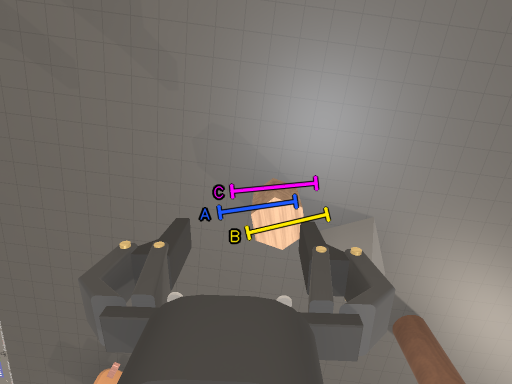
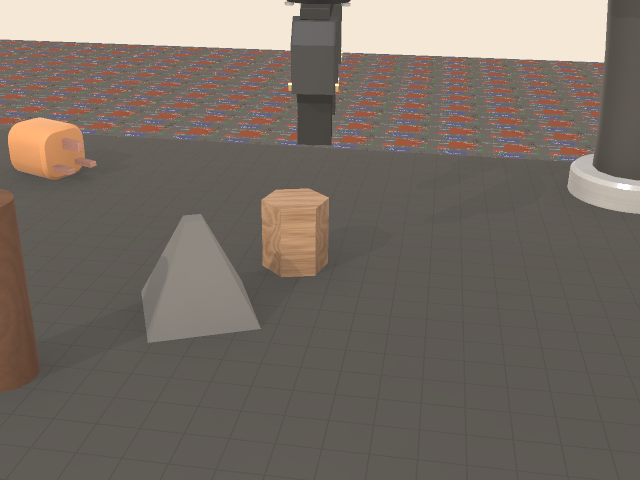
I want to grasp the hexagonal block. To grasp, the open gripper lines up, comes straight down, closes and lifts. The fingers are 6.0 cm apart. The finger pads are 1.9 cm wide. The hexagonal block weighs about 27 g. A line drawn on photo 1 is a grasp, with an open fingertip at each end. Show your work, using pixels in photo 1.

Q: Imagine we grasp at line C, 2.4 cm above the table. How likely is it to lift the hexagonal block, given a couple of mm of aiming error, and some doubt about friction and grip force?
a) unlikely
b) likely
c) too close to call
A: Open fingertips: (232, 191) and (316, 183)
Way in: clear.
The fingers overlap it by 1.8 cm from their tips.
They meet a corner or a slope.
That's too steep for friction to hold.
Answer: a
